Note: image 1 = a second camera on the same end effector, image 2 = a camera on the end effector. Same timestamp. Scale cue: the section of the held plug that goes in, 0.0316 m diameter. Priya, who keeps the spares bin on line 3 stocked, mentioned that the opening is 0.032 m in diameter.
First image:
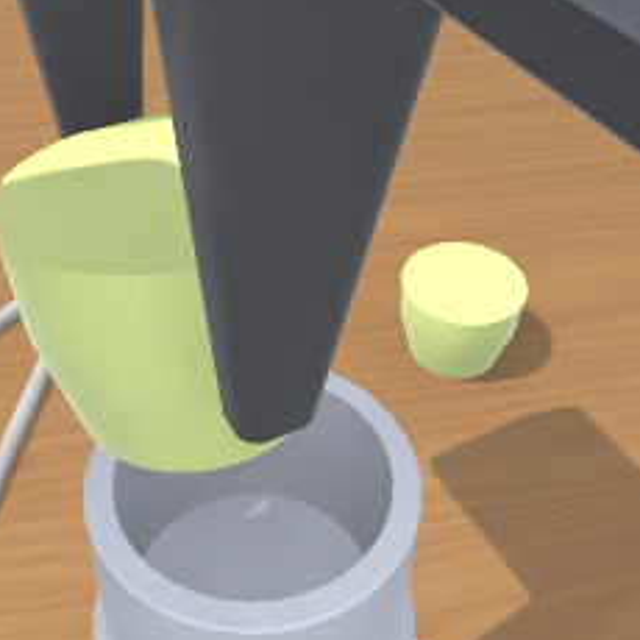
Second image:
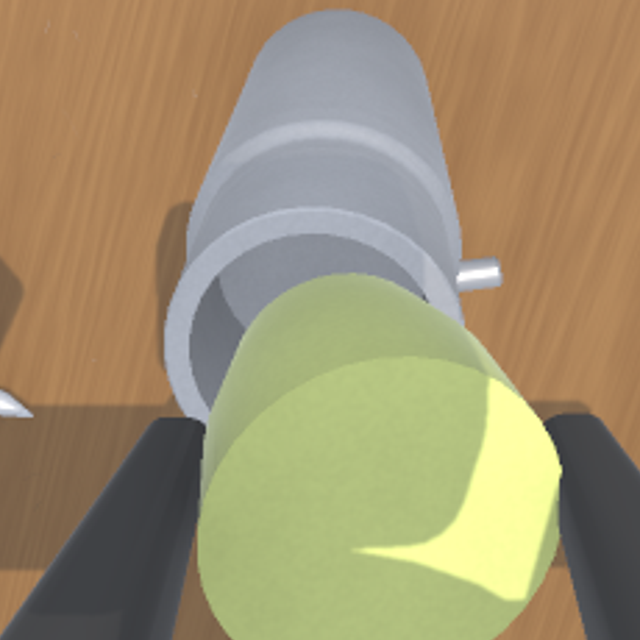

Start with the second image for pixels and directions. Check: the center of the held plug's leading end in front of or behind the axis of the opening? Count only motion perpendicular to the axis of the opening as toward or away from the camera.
In front
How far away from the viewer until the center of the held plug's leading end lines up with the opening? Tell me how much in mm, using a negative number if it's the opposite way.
4.9
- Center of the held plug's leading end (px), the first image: (198, 392)
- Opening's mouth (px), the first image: (252, 475)
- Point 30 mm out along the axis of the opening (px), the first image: (250, 278)
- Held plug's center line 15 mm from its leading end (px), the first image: (181, 272)
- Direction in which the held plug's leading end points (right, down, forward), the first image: [0.08, 0.85, 0.52]
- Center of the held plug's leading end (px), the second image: (340, 374)
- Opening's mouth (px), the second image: (314, 351)
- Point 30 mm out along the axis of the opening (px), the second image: (300, 515)
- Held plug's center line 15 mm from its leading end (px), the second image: (365, 458)
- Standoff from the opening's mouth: 12.8 mm
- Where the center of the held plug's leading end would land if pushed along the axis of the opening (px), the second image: (342, 318)
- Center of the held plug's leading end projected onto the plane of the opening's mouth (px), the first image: (202, 467)
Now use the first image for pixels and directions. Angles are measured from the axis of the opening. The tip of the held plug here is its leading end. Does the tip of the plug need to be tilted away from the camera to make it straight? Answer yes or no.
yes
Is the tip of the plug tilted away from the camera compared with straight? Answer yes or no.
no
